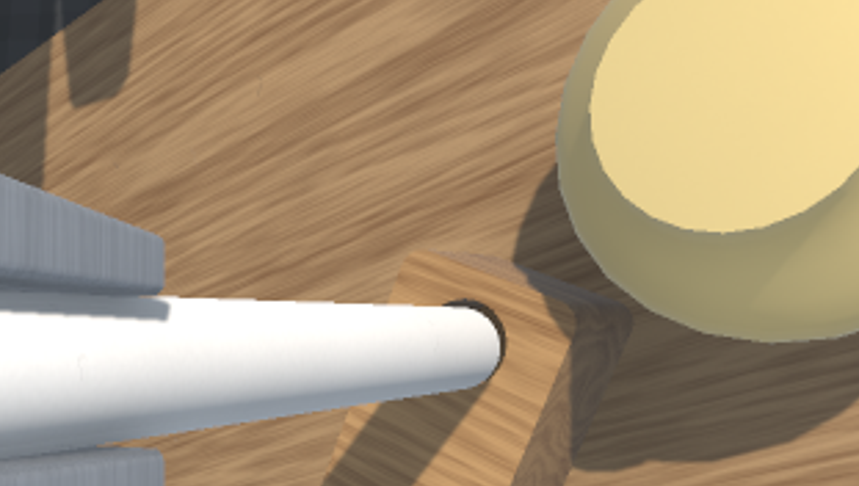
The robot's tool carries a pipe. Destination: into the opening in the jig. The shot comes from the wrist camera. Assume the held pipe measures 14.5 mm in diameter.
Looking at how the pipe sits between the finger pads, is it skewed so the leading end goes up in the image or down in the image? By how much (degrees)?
up, 2°

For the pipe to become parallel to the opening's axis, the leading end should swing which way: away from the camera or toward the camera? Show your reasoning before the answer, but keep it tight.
Leading end at [458, 348]
50 mm back along its center line: [343, 355]
If it were straight, that would be at [304, 357]
The difference has a component of 38.2 px toward the camera
At about 6.11 px/mm, that's 38.2 / 6.11 = 6.3 mm
Its tail end leans asin(6.3 / 50) = 7° that way, so its leading end points away from the camera
Answer: toward

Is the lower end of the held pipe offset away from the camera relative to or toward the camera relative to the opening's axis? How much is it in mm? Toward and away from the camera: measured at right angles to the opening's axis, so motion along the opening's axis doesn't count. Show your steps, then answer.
Leading end at [458, 348], opening at [463, 343]
Gap along the axis ≈ 5.2 mm
Pushed straight in, it lands at [471, 347]
Its miss has a component of 8.1 px toward the camera
Scale that way ≈ 5.27 px/mm
Offset = 8.1 / 5.27 = 1.5 mm
Answer: toward, 1.5 mm

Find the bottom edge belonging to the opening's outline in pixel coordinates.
[464, 388]

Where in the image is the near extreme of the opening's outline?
[506, 341]

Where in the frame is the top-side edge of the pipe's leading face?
[456, 307]

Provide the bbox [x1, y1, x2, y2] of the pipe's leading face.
[418, 307, 499, 389]

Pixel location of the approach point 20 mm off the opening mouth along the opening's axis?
[410, 346]

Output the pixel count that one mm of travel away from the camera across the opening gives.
5.2

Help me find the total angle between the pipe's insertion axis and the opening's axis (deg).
7°
